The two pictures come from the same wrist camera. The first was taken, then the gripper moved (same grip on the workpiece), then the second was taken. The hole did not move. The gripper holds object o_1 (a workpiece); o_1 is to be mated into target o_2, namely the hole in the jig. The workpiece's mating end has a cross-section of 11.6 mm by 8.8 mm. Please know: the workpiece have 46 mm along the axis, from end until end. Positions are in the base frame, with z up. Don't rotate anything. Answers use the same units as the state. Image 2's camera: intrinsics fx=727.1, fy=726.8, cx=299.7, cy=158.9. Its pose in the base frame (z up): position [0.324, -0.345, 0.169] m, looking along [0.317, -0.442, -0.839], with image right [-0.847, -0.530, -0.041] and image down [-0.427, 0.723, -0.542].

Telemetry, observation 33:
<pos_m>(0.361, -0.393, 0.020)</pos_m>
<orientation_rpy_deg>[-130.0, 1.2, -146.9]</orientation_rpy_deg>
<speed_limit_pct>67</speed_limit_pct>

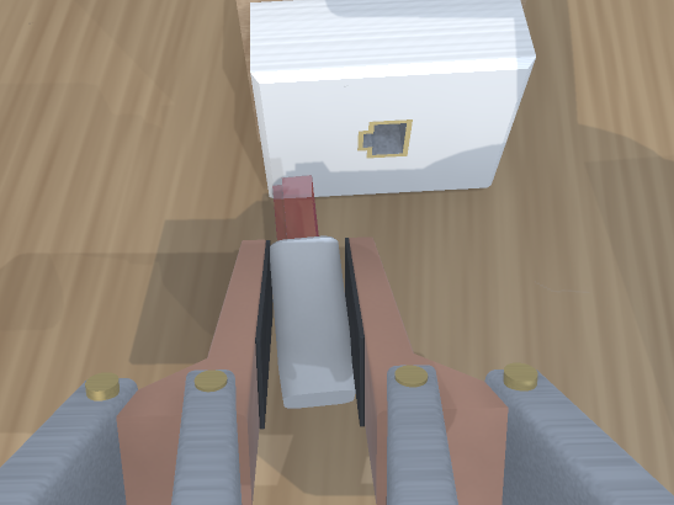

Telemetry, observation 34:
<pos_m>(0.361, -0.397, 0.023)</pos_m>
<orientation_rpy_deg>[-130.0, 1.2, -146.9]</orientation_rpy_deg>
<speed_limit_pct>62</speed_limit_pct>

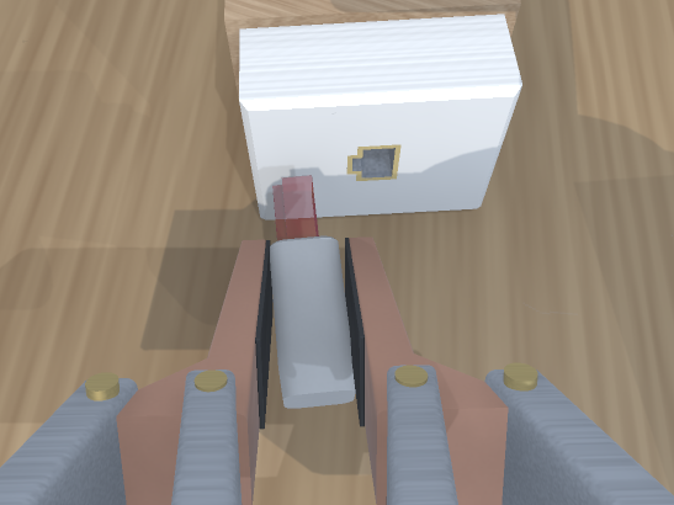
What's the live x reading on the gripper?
0.361 m

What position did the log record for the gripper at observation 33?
(0.361, -0.393, 0.020)
